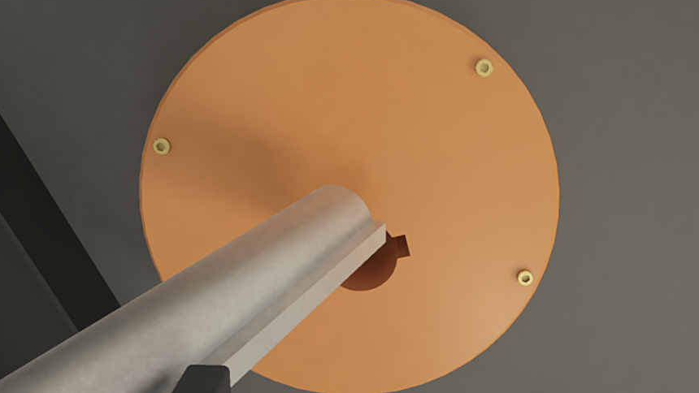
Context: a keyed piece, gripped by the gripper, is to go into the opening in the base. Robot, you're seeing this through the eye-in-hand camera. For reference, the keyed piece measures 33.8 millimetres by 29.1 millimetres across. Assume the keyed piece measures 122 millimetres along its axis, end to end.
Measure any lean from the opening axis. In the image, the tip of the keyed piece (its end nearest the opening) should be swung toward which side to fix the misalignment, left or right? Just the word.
left
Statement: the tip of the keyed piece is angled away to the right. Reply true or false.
true
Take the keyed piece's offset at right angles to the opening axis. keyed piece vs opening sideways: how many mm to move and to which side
10.5 mm, right
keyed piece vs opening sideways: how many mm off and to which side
10.5 mm, left
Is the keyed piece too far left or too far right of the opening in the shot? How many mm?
Left, 10.5 mm
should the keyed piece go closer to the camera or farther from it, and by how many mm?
farther from the camera, 17.9 mm
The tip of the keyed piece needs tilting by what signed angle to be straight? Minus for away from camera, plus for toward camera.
-13.0°
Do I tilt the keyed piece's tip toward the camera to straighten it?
No.
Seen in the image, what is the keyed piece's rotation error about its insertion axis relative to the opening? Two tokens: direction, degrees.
clockwise 15.3
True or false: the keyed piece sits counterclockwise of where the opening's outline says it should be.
False.
